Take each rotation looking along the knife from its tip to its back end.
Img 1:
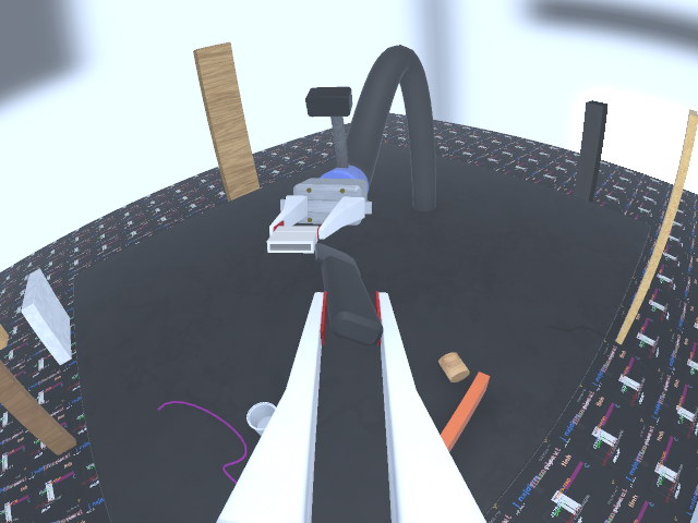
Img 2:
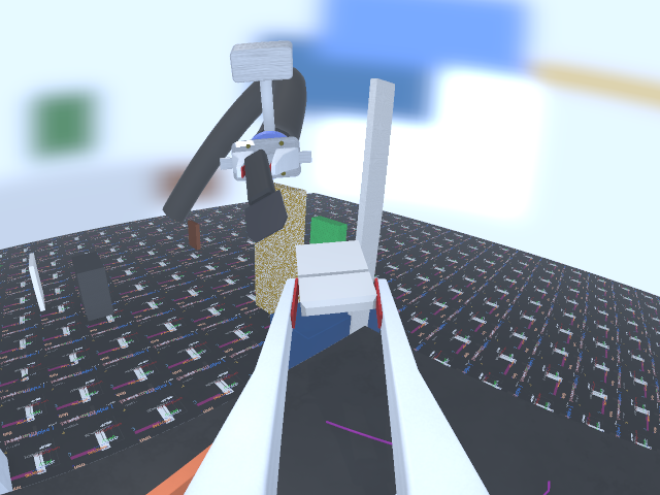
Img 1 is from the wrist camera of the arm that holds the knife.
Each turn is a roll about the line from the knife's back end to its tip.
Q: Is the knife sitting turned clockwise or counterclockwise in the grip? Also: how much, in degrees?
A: Counterclockwise, 24°
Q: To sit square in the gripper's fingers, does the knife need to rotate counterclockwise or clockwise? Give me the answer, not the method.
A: Clockwise
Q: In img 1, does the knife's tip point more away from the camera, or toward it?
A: Away
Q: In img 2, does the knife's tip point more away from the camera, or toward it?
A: Toward
